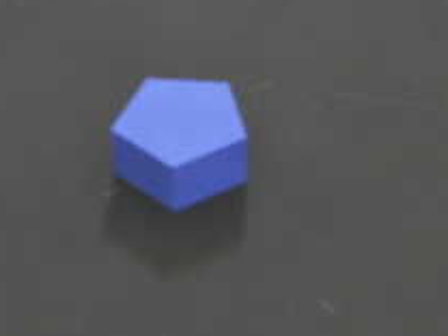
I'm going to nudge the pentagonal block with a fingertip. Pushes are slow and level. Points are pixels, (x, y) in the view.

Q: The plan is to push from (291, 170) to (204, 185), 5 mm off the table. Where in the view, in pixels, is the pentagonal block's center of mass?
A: (181, 140)

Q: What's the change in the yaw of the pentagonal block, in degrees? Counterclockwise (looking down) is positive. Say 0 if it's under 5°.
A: -31
